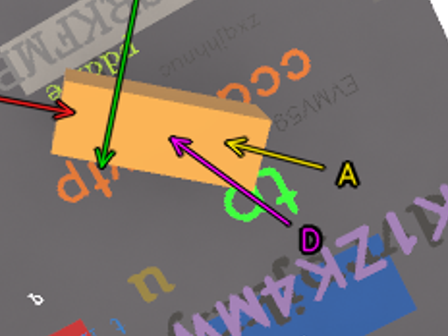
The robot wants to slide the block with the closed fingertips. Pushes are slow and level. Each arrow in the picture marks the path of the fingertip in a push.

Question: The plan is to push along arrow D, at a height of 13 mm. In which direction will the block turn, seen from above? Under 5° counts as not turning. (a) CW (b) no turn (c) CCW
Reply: c
